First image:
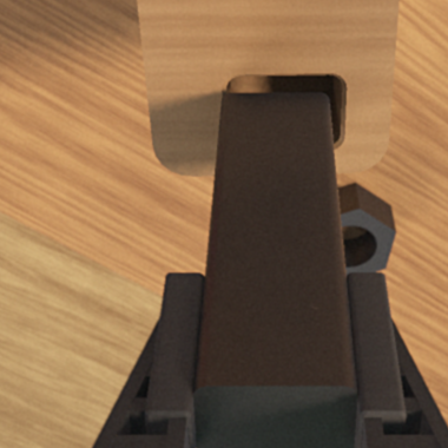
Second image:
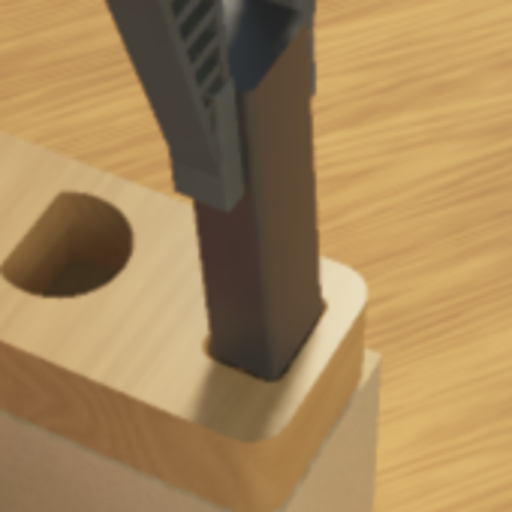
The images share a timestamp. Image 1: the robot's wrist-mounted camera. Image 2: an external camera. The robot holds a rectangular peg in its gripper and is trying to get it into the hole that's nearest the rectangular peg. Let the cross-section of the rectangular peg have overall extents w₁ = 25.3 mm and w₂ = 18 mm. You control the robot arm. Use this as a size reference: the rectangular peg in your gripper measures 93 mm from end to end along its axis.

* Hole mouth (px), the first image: x=284, y=114
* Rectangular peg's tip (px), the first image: x=275, y=125
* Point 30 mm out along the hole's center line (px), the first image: x=288, y=189
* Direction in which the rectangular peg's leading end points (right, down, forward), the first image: [0.00, -0.57, 0.82]
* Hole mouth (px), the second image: x=265, y=326
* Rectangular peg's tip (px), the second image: x=267, y=329
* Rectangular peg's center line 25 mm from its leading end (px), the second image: x=261, y=261
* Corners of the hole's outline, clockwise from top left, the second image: x=255, y=272, x=329, y=301, x=275, y=383, x=200, y=351
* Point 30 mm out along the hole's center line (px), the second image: x=263, y=243
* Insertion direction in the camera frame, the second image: [-0.01, 0.63, 0.77]
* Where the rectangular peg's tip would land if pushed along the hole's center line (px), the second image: x=267, y=335
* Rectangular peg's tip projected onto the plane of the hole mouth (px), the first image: x=275, y=120
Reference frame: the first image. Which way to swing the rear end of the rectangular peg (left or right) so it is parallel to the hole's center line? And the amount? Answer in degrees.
1 deg right
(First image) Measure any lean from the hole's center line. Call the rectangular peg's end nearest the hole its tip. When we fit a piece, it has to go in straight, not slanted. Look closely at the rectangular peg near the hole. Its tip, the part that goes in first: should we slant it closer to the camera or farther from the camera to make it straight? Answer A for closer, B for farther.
A
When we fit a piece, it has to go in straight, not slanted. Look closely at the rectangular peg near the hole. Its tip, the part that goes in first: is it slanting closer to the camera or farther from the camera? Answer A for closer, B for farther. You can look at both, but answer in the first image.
B
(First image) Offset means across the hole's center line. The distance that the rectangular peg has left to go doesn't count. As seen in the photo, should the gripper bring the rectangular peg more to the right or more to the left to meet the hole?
It should bring it more to the right.
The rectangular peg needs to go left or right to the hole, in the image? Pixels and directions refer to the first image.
Right
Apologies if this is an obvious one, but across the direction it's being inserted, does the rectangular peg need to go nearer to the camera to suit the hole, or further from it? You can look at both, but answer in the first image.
nearer
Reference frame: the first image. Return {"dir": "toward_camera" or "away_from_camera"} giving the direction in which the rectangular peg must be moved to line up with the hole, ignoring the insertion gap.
{"dir": "toward_camera"}
